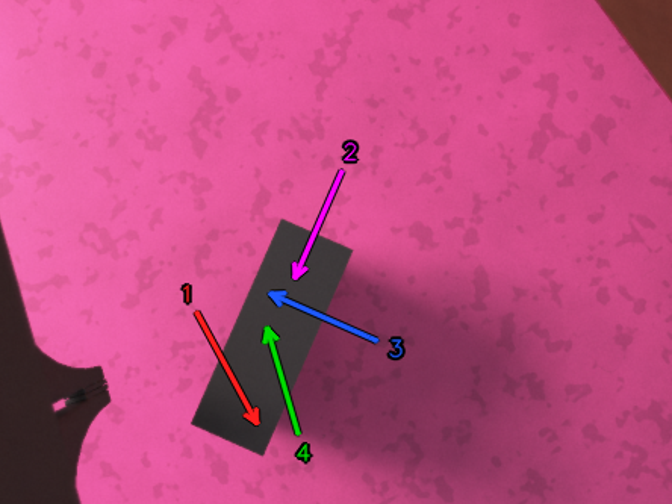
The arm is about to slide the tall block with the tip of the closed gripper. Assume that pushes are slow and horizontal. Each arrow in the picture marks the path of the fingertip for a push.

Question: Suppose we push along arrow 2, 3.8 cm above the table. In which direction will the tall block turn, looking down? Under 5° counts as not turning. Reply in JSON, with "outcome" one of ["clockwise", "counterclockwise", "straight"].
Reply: {"outcome": "straight"}

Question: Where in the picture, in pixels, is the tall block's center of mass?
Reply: (270, 332)

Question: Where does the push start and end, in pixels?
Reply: From (341, 171) to (295, 277)
